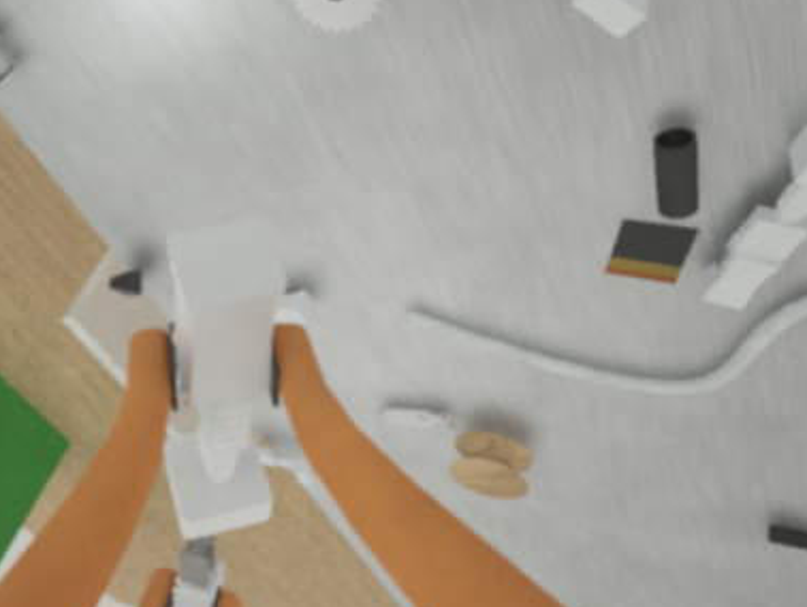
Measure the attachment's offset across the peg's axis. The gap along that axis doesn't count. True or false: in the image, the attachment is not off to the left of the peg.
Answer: True
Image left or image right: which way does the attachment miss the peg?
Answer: Image right
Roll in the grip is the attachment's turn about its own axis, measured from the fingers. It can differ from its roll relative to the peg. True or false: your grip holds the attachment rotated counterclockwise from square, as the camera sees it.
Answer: True
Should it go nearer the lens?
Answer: Yes
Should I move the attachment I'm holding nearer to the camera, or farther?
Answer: I should move it nearer.
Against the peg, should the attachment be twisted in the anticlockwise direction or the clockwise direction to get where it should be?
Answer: clockwise
